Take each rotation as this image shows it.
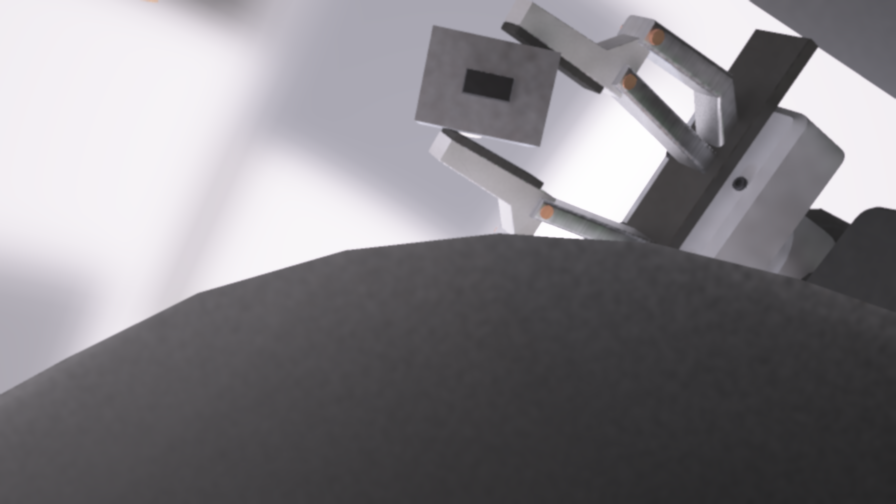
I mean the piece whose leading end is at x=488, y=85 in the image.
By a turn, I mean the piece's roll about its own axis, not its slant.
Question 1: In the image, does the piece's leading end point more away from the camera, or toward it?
Toward

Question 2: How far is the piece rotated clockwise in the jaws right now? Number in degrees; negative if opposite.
-18.9

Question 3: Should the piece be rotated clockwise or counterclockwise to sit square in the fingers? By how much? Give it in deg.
Clockwise, 18.9°
